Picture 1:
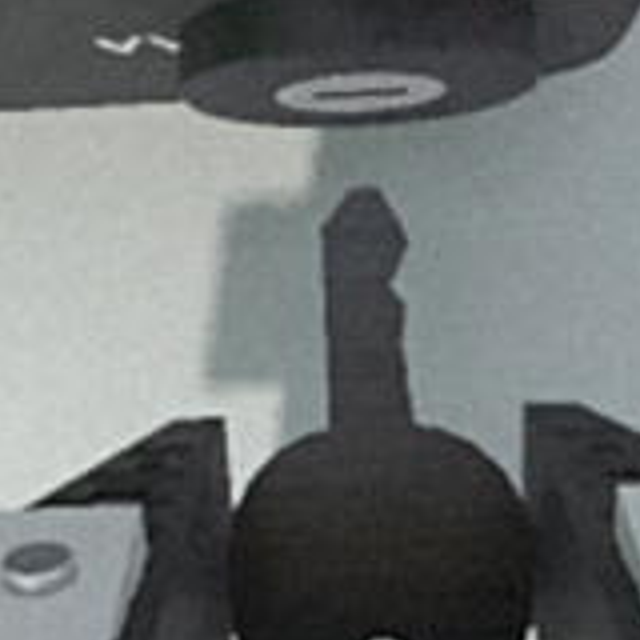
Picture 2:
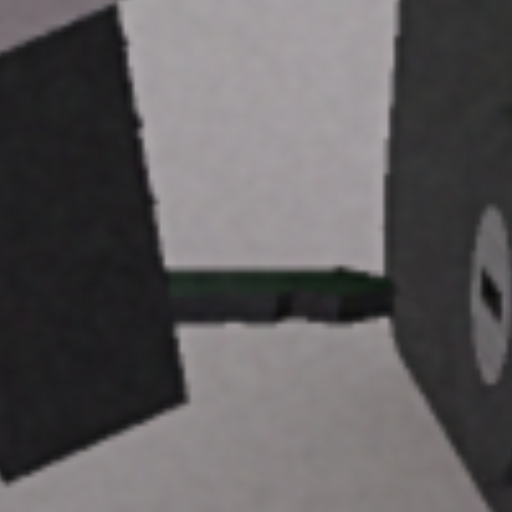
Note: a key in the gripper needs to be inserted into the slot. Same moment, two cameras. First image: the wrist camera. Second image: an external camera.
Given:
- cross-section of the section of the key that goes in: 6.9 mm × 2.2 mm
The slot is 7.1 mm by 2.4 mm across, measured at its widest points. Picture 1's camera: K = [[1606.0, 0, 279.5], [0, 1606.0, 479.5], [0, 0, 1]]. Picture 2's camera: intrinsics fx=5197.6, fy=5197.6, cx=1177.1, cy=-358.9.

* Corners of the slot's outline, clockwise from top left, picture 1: [313, 92], [407, 87], [406, 94], [314, 99]
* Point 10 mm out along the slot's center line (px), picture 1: [365, 224]
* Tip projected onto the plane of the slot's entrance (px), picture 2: [491, 295]
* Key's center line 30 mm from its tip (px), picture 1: [380, 578]

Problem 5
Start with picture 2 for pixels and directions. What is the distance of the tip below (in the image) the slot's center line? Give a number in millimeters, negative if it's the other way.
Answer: 0

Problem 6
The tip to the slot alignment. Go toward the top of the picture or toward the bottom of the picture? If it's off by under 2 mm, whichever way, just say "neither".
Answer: neither

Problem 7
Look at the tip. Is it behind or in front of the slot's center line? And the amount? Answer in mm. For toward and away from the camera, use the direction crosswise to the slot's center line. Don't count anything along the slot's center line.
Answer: 0 mm
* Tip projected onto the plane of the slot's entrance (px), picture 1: [360, 93]
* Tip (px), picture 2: [392, 296]
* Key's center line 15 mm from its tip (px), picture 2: [184, 298]
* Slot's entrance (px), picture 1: [360, 93]
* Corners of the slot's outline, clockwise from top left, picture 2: [482, 264], [503, 294], [500, 326], [480, 295]

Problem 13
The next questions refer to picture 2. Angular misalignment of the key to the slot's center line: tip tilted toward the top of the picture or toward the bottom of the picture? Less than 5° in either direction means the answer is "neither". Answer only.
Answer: neither
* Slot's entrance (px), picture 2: [491, 295]
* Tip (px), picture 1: [364, 188]
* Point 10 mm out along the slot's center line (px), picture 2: [355, 296]
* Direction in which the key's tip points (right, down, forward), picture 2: [0.94, 0.03, 0.34]

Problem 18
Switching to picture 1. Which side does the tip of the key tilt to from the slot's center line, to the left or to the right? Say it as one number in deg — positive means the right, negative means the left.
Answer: 0.0
